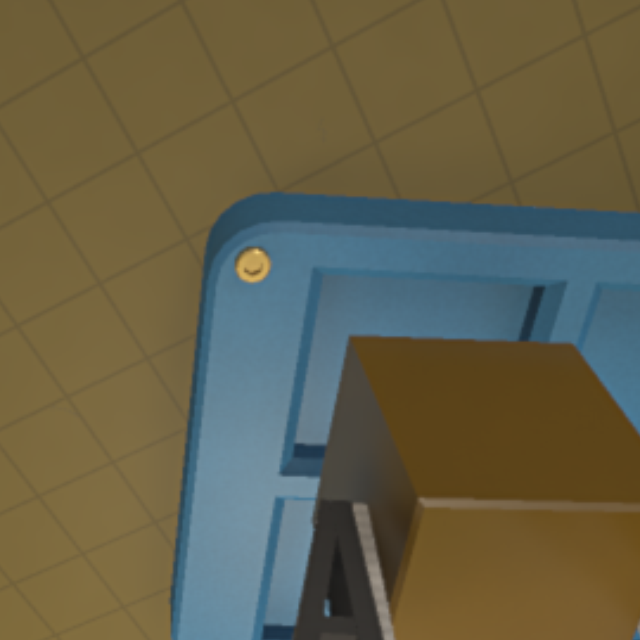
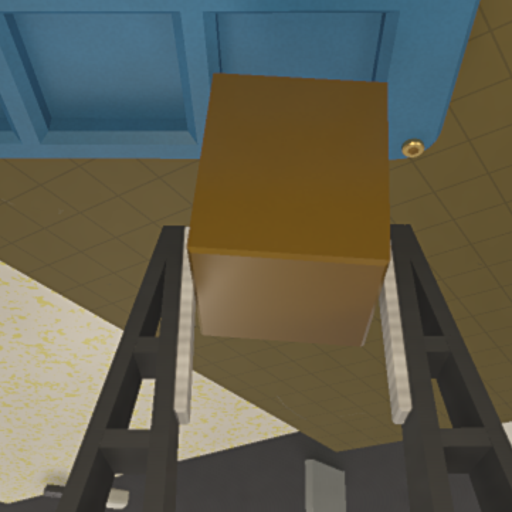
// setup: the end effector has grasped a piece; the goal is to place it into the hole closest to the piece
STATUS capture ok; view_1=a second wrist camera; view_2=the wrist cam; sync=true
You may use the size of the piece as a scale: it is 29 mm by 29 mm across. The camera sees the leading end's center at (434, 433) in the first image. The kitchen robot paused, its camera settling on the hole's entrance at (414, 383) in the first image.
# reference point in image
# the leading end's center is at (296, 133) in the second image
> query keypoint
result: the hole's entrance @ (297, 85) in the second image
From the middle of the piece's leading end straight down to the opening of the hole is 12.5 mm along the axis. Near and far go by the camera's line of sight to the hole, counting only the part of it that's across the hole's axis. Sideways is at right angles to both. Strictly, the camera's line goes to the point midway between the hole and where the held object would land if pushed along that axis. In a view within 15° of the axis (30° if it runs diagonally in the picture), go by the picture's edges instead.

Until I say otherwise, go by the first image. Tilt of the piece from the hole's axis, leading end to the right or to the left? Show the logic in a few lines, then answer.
Leading end at (434, 433)
30 mm back along its center line: (504, 578)
If it were straight, that would be at (486, 583)
The difference has a component of 18.0 px to the right
At about 9.16 px/mm, that's 18.0 / 9.16 = 2.0 mm
Its rear end leans asin(2.0 / 30) = 4° that way, so its leading end points to the left
Final answer: Left
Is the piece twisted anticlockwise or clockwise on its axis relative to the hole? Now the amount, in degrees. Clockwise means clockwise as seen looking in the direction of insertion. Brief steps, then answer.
Across its leading end, its midline runs from (332, 430) to (535, 436)
Matched to the hole, that would run from (332, 432) to (535, 435)
So it's rolled about 1° clockwise
Final answer: Clockwise, 1°
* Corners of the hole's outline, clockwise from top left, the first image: (325, 281), (549, 293), (493, 475), (293, 465)
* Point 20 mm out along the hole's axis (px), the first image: (443, 466)
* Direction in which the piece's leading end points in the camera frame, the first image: [-0.06, -0.60, 0.79]
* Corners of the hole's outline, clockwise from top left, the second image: (214, 20), (387, 20), (366, 138), (224, 138)
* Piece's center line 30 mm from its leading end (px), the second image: (286, 273)
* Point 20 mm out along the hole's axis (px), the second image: (298, 164)
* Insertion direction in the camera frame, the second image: [0.02, -0.85, 0.52]
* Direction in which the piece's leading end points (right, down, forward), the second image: [0.08, -0.86, 0.50]
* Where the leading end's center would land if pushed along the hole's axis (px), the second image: (295, 85)
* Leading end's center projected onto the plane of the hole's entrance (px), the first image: (417, 383)
